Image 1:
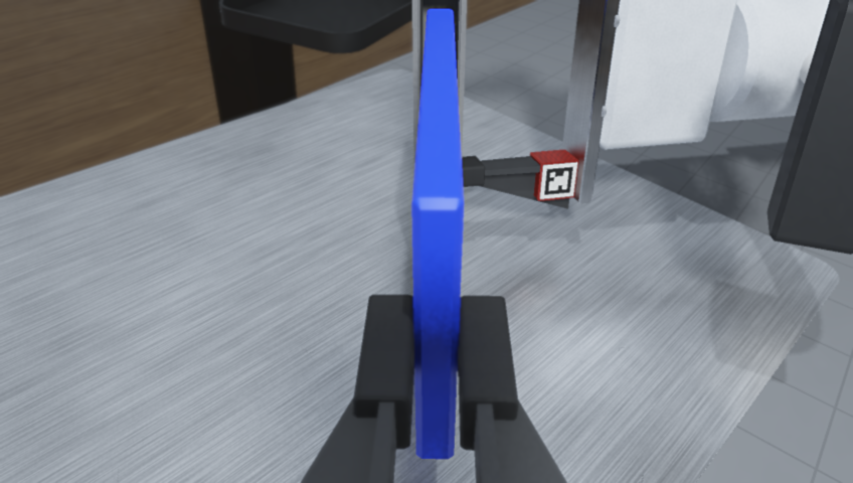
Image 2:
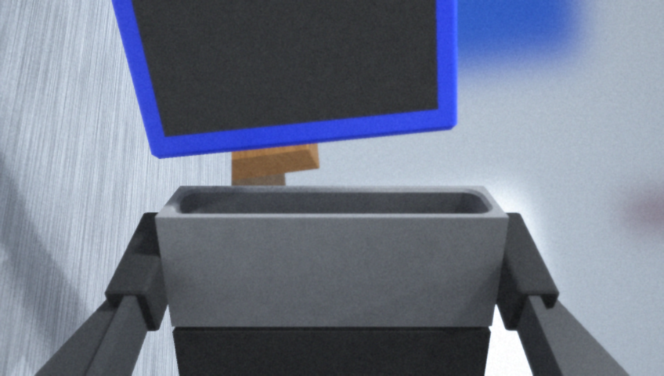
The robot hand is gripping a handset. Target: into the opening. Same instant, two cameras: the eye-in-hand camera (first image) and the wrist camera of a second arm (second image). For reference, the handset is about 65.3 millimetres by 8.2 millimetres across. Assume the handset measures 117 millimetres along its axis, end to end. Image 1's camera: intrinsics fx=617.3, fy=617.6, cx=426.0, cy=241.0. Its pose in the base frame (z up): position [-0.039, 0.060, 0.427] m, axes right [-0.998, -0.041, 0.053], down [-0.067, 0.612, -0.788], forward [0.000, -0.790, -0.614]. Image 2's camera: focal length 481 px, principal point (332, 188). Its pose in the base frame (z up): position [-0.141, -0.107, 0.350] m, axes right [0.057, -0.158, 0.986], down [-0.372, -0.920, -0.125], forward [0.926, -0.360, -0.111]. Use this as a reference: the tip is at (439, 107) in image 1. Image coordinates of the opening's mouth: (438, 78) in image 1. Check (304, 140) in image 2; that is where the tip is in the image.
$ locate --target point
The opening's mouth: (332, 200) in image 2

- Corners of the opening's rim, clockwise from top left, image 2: (187, 189), (476, 189), (493, 212), (170, 212)
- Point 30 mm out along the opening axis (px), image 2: (332, 67)
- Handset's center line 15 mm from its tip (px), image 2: (295, 71)
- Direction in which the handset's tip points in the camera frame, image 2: [0.10, 0.92, 0.38]
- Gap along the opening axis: 14.3 mm
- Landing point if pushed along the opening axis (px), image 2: (305, 200)
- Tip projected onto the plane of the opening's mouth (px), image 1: (439, 95)
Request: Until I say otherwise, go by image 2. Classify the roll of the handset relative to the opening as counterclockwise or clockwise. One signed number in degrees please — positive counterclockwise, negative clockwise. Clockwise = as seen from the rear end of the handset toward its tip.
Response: 0
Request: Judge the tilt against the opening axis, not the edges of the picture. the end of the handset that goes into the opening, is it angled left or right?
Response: right
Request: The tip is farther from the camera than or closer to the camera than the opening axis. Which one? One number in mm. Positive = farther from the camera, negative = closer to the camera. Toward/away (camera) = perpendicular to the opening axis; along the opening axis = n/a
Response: -0.2
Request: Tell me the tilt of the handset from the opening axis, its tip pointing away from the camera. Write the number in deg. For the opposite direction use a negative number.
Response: 0
